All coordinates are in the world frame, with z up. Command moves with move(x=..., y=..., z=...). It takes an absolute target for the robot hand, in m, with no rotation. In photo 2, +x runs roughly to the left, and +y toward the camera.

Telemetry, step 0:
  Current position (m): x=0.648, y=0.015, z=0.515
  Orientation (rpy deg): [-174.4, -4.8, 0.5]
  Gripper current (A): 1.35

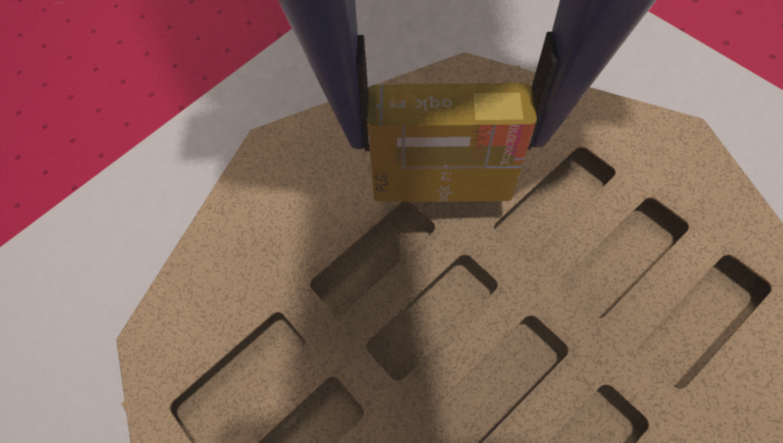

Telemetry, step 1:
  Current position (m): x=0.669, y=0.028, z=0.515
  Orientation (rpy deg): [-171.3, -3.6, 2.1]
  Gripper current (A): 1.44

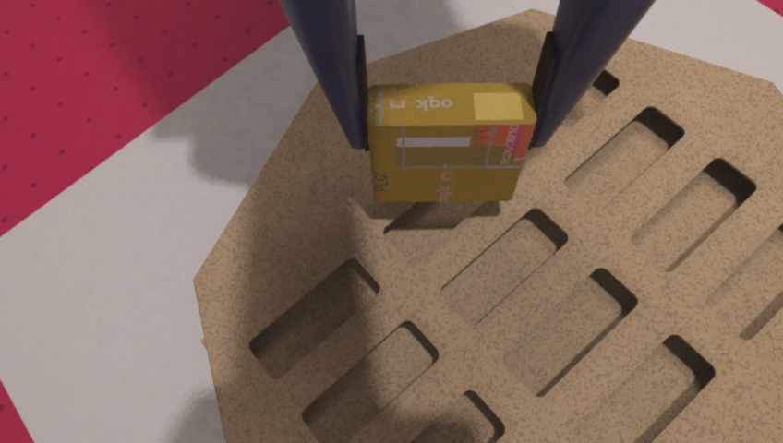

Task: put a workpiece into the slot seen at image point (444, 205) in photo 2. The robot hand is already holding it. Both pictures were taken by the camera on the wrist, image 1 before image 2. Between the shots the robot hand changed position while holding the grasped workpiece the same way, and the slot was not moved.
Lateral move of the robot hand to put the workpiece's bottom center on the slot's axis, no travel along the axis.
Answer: move(x=0.668, y=0.029, z=0.515)

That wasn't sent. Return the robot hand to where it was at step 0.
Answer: move(x=0.648, y=0.015, z=0.515)
